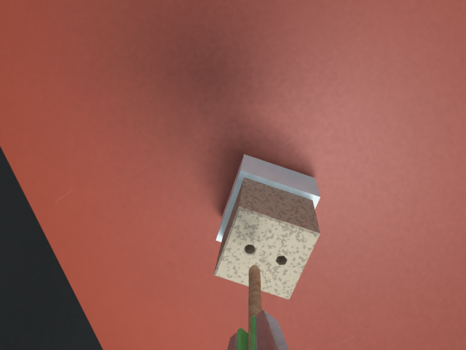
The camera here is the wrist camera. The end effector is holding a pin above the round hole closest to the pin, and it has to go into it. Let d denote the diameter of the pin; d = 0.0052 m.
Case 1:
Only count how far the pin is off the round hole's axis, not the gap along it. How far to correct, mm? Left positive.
3 mm
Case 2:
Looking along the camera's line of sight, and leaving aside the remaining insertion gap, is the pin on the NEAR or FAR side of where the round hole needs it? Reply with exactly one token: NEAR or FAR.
NEAR
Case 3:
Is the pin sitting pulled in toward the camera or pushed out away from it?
Pulled in toward the camera, 2 mm.
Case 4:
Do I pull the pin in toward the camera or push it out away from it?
Push it out away from the camera, 2 mm.
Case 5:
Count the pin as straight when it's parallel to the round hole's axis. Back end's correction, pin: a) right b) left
b
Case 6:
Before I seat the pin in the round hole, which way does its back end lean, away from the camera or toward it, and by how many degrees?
Toward the camera, by 3 degrees.
